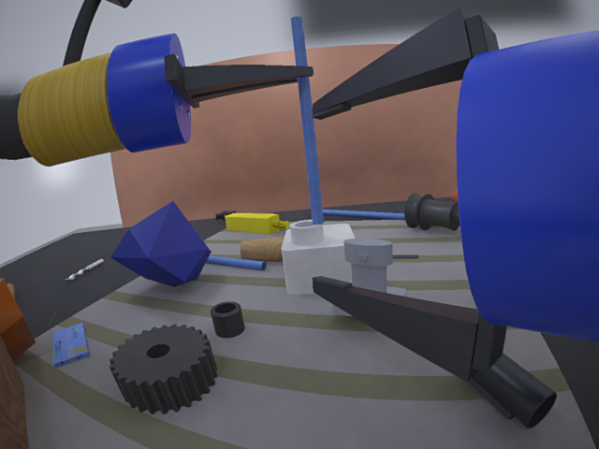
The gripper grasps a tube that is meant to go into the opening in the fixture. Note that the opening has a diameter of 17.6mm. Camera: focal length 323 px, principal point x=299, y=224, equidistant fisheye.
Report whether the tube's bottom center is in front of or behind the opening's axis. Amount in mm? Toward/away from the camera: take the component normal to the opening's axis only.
Unclear from this view: probably between 10.0 mm in front and 3.0 mm behind. I'd look again from closer, or from another side.

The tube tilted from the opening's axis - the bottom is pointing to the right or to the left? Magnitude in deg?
0°

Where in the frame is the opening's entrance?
x=306, y=224

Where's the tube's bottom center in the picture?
x=318, y=223

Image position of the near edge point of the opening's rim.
x=306, y=226

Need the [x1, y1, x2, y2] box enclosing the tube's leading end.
[312, 221, 323, 224]

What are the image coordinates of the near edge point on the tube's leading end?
x=318, y=224

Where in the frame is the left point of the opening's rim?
x=294, y=225

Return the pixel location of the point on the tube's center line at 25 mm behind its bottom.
x=314, y=189

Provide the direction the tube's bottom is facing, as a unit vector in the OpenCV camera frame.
[0.10, 0.97, 0.24]

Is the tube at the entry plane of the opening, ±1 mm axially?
yes

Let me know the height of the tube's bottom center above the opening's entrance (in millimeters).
0.2

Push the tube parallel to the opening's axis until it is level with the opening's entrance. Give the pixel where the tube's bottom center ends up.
x=318, y=223

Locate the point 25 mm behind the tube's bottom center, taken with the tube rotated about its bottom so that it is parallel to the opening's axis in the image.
x=314, y=189

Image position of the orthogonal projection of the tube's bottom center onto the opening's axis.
x=306, y=223
